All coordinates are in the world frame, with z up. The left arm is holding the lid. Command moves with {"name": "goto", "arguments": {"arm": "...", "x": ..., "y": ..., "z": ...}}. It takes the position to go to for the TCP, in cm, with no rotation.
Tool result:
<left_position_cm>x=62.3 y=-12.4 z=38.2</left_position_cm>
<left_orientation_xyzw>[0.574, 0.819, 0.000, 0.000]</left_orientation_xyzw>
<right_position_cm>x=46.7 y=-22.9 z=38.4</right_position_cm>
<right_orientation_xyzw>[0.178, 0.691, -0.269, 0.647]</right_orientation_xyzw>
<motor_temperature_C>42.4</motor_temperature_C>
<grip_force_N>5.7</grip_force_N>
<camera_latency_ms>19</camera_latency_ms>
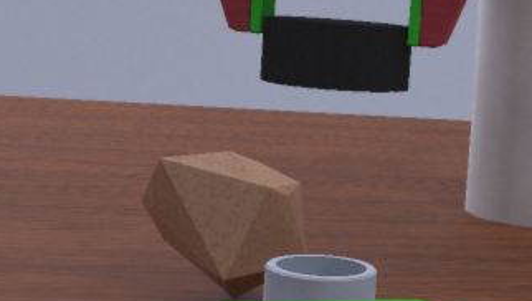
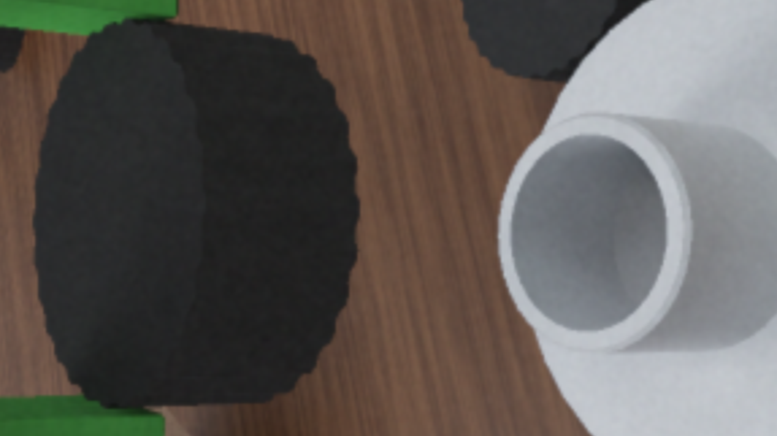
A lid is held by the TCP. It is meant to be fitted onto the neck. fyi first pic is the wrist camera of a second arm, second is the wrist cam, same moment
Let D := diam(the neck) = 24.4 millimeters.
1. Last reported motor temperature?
42.4 C

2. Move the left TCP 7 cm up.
{"name": "goto", "arguments": {"arm": "left", "x": 62.3, "y": -12.4, "z": 45.2}}

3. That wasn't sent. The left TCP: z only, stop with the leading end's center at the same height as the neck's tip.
{"name": "goto", "arguments": {"arm": "left", "x": 62.3, "y": -12.4, "z": 34.2}}
